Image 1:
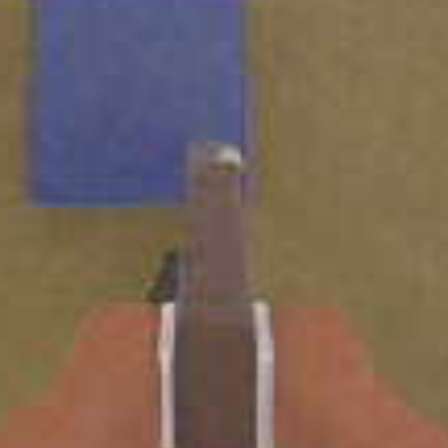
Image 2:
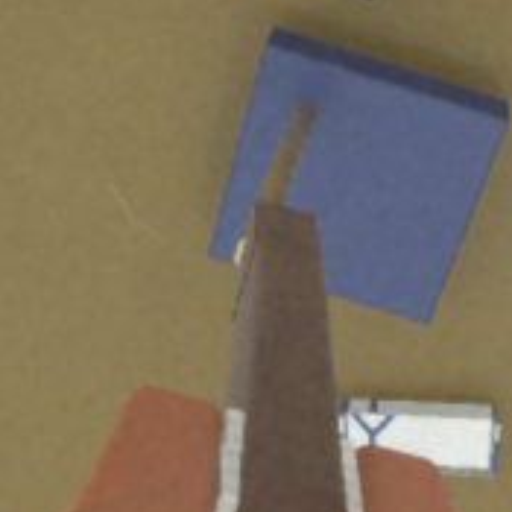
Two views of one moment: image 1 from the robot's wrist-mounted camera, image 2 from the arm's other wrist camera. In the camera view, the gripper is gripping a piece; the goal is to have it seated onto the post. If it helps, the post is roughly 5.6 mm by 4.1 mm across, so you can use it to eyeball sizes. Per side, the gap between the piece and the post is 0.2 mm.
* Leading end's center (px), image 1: [212, 192]
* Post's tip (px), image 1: [229, 164]
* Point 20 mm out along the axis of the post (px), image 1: [245, 171]
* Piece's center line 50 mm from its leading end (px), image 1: [213, 291]
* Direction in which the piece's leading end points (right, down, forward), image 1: [0.00, 0.00, 1.00]
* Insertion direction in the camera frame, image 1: [-0.10, 0.16, 0.98]
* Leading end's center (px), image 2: [277, 241]
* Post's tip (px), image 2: [250, 254]
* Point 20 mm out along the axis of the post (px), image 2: [225, 321]
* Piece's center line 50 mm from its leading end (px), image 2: [275, 390]
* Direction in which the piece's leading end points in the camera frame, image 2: [0.00, -0.40, 0.92]
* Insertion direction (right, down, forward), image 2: [0.14, -0.51, 0.85]
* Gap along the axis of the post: 0.25 cm
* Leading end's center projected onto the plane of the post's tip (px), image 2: [280, 234]
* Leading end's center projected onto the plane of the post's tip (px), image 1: [210, 191]
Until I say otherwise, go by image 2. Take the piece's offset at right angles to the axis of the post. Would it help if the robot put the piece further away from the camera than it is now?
Yes
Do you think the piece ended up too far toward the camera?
Yes
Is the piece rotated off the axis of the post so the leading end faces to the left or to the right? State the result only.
Left
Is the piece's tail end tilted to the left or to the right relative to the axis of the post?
Right
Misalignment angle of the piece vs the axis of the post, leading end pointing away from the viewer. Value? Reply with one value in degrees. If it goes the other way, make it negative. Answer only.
10
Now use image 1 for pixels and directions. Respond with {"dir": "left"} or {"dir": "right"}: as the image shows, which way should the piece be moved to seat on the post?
{"dir": "right"}
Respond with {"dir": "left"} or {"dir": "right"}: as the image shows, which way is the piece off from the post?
{"dir": "left"}
